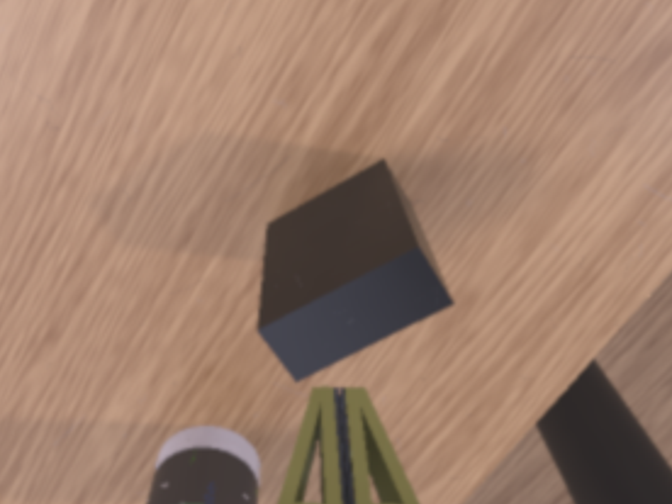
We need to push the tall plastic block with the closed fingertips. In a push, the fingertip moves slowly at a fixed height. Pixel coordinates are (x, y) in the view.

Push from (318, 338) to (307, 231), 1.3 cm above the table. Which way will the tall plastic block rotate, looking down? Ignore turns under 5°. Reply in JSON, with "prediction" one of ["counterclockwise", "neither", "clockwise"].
{"prediction": "clockwise"}
